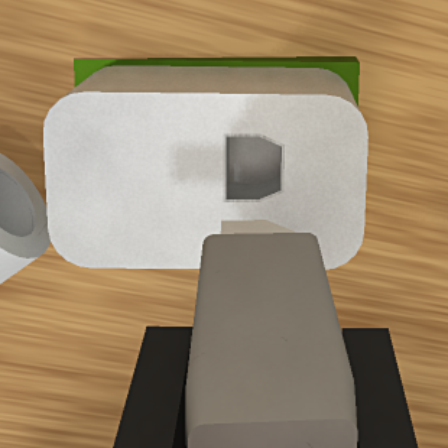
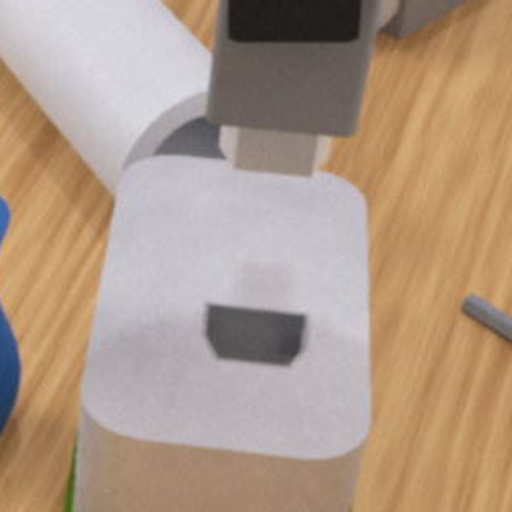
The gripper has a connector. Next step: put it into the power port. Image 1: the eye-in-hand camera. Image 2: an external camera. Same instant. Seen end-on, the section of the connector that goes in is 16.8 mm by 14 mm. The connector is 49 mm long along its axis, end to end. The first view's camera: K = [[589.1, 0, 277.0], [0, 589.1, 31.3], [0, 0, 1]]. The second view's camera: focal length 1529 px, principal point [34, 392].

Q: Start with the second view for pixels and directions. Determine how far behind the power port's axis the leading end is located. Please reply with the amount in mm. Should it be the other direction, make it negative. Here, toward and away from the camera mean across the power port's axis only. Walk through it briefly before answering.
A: The second view: leading end at [273, 147], power port at [255, 335]
The first view: leading end at [258, 260], power port at [253, 168]
Let g be the gap along the axis, d the offset away from the second view's camera, and s the offset to the right in the second view
s ≈ -1.8 mm
In the second view it looks 29.4 mm out along the axis: 0.77 g + 0.64 d = 29.4
In the first view it looks 2.3 mm across the axis (right is positive): -1.0 d - 0.01 s = 2.3
Solving: g = 40.1 mm, d = -2.3 mm
Answer: -2.3
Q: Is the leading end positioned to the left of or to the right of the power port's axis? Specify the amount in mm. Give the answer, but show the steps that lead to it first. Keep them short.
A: Leading end at [273, 147], power port at [255, 335]
Gap along the axis ≈ 40.2 mm
Pushed straight in, it lands at [243, 342]
Its miss has a component of 10.6 px to the left
Scale that way ≈ 5.81 px/mm
Offset = 10.6 / 5.81 = 1.8 mm
Answer: 1.8 mm left
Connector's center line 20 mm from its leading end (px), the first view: [262, 329]
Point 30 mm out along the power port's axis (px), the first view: [249, 224]
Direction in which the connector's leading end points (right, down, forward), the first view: [-0.06, -0.16, 0.98]
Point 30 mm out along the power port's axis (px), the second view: [278, 194]
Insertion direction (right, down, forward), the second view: [-0.03, 0.74, 0.68]
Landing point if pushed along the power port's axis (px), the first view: [262, 175]
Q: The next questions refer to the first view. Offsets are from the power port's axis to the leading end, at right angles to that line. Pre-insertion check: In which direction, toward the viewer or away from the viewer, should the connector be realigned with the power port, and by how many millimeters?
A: Toward the viewer, 1.8 mm
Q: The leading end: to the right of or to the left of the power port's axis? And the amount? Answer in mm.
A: 2.3 mm right
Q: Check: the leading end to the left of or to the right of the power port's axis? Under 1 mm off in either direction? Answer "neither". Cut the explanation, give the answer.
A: Right
